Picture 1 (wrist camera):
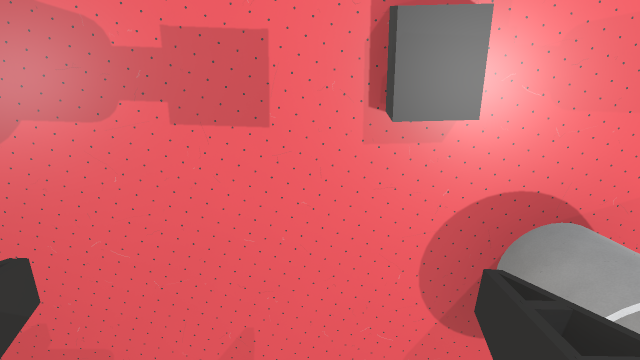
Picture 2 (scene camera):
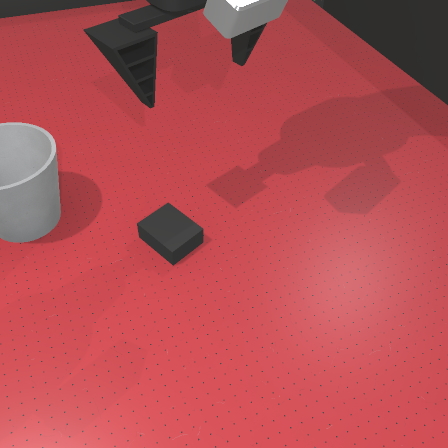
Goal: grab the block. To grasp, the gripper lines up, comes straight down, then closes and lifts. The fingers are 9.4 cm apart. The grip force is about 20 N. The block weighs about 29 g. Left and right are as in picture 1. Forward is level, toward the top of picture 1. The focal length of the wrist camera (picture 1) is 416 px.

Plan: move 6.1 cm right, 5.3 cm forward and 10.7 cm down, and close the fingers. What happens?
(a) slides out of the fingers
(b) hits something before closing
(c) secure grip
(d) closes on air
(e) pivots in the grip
c
